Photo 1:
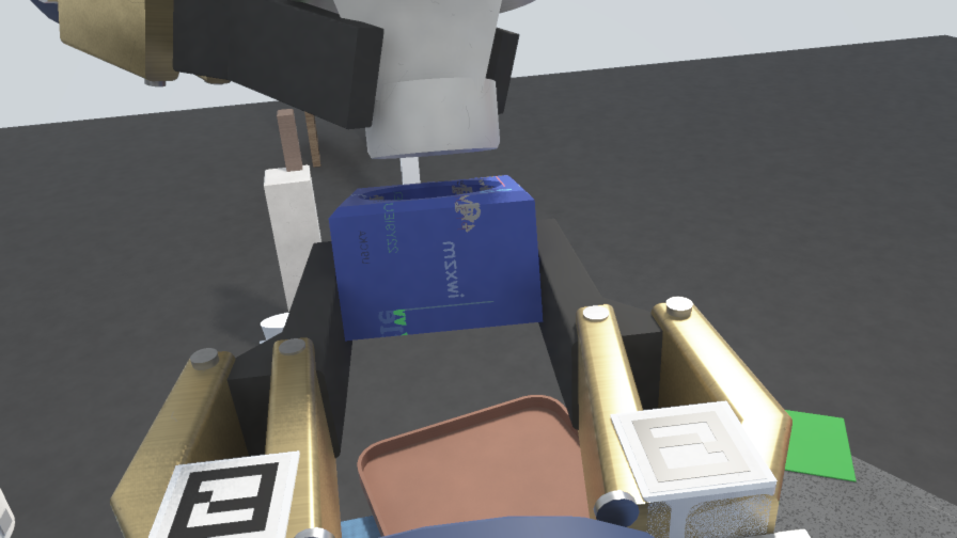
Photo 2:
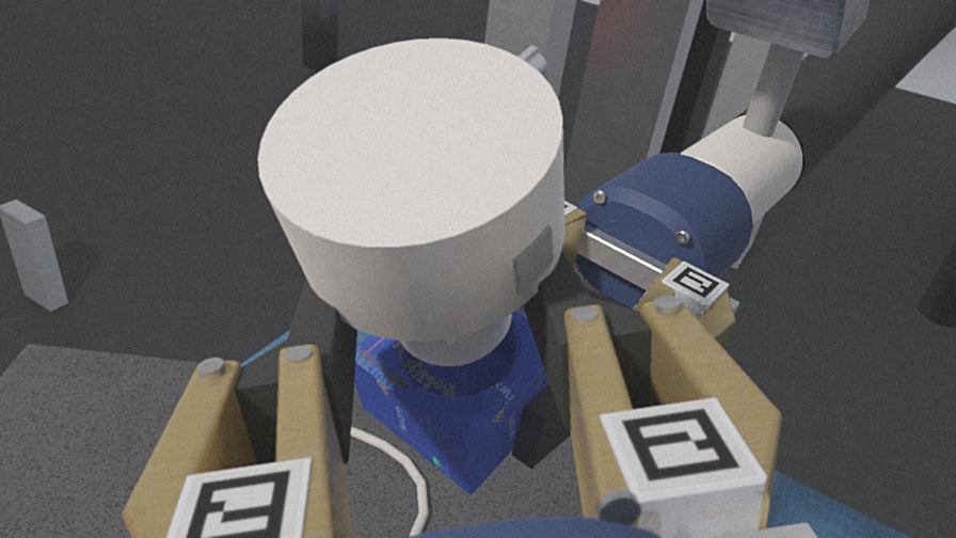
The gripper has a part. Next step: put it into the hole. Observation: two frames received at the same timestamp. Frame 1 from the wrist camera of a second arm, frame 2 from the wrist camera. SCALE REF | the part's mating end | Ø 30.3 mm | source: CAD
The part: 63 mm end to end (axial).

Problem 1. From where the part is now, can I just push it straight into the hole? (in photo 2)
Not yet. Tilt the part's tail end 4° right and 3° to the far side, pivoting on its tip. Shift the part 2 mm to the near side. Then slide it straight in.

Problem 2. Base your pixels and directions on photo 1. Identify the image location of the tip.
(434, 153)

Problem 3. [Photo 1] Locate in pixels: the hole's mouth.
(430, 189)

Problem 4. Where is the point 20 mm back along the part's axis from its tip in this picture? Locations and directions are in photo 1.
(426, 63)

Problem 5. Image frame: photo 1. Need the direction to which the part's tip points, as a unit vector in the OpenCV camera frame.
[0.08, 0.99, 0.14]

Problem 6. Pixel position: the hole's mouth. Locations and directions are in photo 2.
(457, 343)

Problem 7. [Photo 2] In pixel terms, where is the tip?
(453, 318)

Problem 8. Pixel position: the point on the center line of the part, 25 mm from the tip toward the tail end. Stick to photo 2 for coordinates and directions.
(439, 256)

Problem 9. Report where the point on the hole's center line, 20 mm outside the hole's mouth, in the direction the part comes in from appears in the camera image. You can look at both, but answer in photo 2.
(452, 295)

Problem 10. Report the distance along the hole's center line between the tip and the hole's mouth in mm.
8 mm

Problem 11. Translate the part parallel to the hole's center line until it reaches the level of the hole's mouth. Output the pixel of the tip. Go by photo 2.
(456, 337)

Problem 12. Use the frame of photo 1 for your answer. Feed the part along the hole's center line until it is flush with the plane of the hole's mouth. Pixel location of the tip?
(438, 189)
